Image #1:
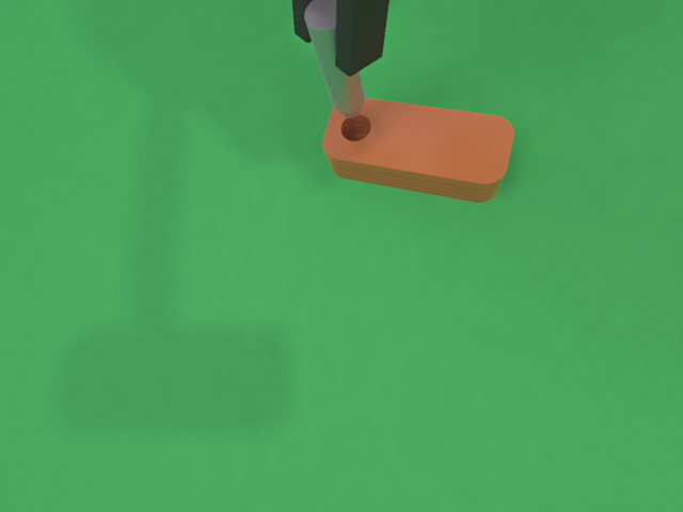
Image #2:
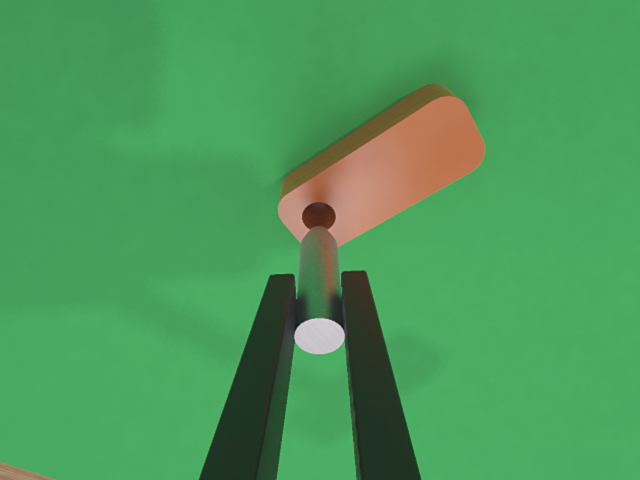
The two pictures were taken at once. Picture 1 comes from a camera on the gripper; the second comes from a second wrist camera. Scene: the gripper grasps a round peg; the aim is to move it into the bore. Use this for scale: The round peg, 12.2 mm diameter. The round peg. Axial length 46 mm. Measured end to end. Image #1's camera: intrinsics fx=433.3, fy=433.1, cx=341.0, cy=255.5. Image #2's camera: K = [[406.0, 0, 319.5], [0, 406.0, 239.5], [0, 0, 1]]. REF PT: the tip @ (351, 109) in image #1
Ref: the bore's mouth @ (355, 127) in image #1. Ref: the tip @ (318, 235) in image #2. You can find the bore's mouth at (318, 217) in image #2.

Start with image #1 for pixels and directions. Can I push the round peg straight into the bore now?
Yes. It's lined up and straight, so push it straight in.
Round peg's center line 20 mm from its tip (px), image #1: (342, 75)
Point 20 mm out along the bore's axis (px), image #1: (347, 97)
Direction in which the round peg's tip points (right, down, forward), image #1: [0.17, 0.26, 0.95]
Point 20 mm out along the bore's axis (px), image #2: (318, 247)
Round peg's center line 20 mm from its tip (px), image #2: (319, 270)
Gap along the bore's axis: 12.4 mm
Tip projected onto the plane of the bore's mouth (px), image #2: (318, 217)
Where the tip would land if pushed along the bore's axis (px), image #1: (355, 127)
